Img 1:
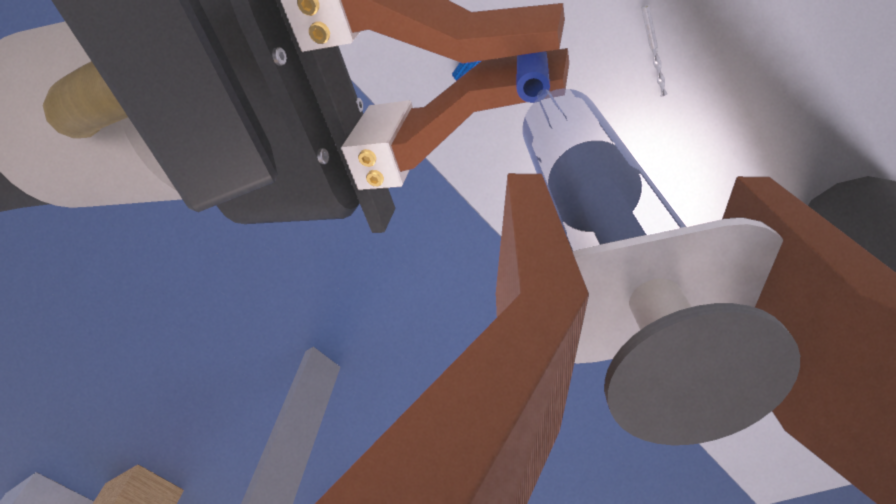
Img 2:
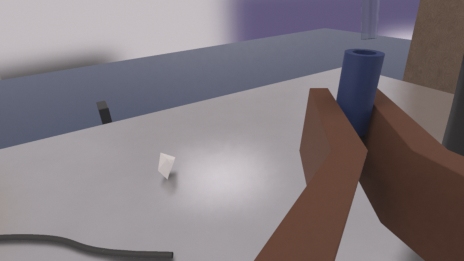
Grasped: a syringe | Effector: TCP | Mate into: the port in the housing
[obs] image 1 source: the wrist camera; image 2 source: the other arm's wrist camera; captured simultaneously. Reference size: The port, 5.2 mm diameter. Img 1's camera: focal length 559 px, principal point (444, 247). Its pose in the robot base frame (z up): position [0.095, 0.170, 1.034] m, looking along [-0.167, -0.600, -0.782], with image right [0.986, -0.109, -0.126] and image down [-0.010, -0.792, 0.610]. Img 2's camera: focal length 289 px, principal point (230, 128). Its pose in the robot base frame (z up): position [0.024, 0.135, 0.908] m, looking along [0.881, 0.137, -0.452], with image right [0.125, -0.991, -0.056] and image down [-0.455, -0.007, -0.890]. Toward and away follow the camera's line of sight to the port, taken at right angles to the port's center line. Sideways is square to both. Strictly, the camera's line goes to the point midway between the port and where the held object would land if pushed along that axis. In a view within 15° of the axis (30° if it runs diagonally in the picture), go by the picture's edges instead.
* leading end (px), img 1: (543, 95)
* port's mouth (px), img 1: (533, 87)
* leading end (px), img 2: (368, 38)
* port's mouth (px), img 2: (364, 52)
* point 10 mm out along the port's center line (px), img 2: (374, 4)
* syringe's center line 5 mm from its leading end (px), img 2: (369, 16)
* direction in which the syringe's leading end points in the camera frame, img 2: [0.10, 0.95, 0.29]
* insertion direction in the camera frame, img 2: [0.00, 0.90, 0.44]
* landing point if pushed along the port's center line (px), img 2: (366, 50)
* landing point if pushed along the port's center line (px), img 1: (543, 91)
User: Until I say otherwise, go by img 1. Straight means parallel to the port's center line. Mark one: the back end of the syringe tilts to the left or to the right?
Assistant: right
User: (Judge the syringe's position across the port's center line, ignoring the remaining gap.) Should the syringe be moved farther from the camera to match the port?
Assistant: No
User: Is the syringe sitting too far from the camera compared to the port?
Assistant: Yes
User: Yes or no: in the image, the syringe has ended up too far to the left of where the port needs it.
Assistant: No
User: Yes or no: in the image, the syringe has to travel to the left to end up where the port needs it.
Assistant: Yes
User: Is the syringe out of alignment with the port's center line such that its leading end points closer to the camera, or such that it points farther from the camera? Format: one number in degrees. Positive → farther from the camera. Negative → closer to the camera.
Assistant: 6
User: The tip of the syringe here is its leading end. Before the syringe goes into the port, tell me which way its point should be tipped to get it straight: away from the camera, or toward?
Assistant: Toward
